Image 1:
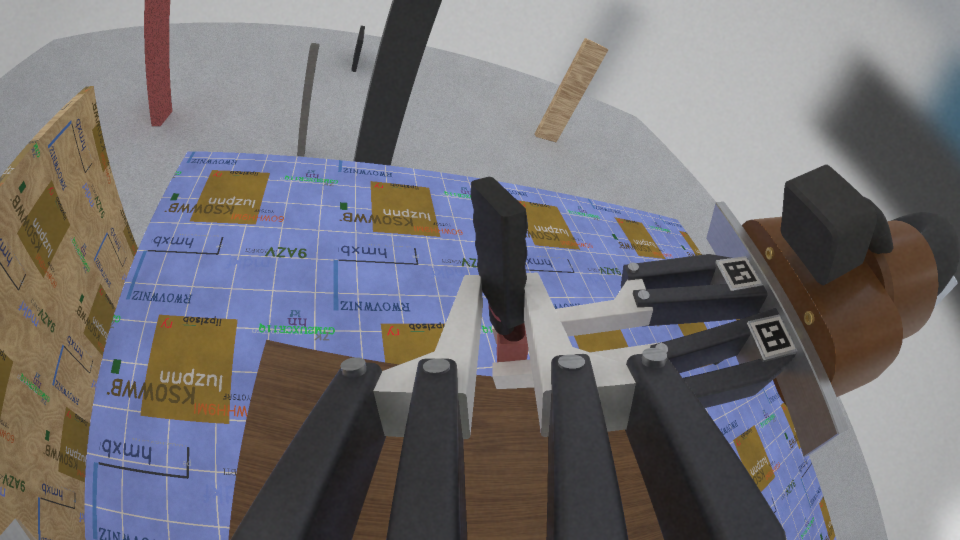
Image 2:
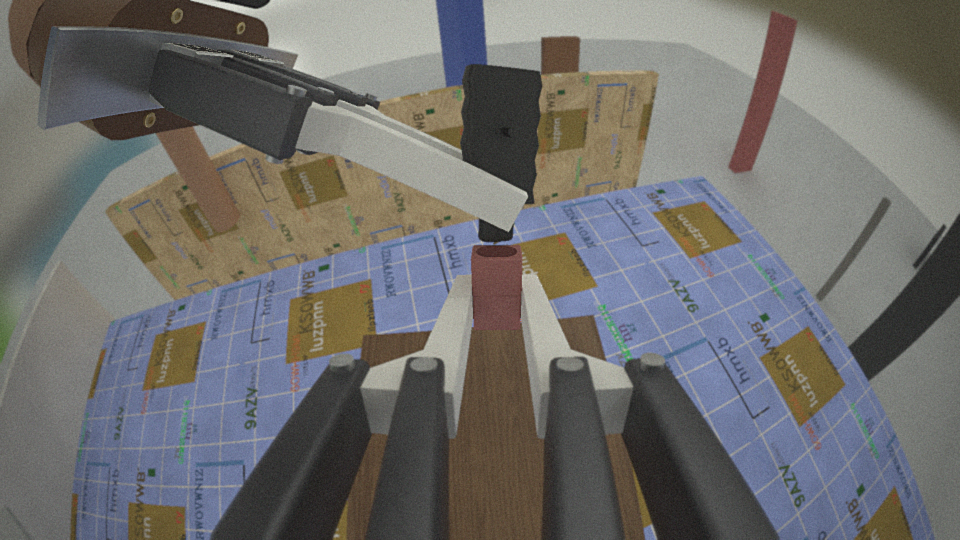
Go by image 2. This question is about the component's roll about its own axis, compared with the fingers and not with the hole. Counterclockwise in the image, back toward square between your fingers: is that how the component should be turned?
No

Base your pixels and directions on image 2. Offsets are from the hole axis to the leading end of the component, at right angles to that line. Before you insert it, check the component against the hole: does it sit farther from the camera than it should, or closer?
Farther

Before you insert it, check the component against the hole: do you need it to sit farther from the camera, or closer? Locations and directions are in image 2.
Closer

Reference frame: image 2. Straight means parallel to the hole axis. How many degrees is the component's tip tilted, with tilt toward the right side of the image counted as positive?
-3°

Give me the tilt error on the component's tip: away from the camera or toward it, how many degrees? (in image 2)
Toward the camera, 3°

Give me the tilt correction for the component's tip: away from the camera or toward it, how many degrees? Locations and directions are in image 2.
Away from the camera, 3°

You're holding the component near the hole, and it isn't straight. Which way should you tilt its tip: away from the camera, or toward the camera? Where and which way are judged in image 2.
away

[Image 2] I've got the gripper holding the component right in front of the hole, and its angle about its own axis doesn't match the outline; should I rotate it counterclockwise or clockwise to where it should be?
Rotate it 24° clockwise.
